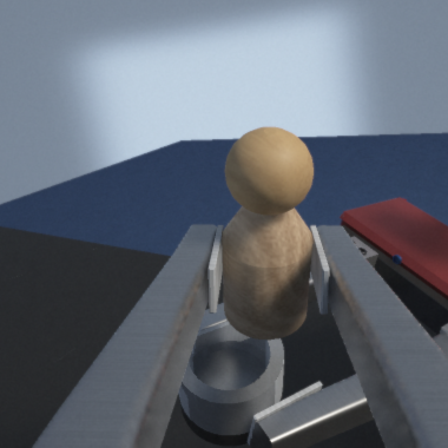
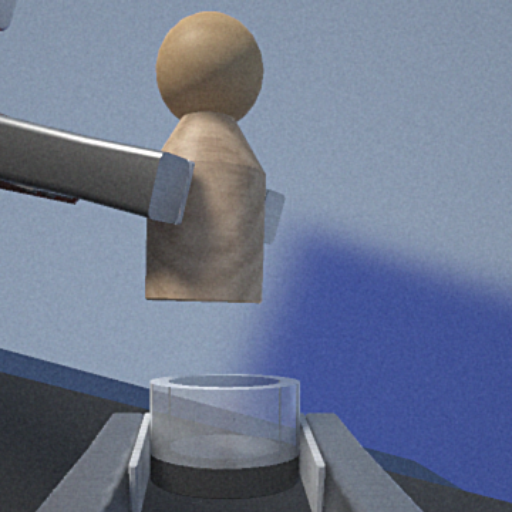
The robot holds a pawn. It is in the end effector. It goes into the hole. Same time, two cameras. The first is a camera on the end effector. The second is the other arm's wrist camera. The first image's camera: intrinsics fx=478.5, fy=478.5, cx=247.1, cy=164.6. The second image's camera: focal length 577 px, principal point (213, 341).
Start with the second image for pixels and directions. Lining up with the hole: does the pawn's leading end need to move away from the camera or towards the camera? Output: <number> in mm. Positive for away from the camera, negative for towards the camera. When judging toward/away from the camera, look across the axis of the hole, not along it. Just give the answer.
11
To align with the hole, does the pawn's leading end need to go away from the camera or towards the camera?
away
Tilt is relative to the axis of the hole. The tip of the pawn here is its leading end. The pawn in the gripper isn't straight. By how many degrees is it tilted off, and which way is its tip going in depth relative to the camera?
2°, tip away from the camera
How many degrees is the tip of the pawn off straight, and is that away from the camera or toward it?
2°, away from the camera
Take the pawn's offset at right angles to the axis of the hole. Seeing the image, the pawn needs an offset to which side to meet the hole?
The right
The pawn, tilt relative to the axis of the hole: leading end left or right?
left
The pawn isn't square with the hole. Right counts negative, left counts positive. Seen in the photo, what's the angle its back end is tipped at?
-2°
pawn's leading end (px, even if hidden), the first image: (265, 307)
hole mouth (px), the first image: (229, 352)
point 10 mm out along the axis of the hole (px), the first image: (228, 332)
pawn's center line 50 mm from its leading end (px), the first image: (269, 173)
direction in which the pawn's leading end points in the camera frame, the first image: [0.00, 0.87, 0.49]
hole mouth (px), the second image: (224, 380)
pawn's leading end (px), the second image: (203, 301)
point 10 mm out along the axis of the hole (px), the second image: (224, 340)
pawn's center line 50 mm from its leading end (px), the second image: (209, 76)
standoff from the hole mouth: 19 mm
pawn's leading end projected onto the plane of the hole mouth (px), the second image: (203, 385)
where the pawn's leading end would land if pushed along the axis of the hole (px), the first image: (264, 346)
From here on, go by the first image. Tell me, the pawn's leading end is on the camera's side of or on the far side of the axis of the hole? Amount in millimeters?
far side, 2 mm
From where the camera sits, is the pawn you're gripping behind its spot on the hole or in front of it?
Behind
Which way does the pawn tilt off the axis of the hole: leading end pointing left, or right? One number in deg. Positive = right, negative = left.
-1
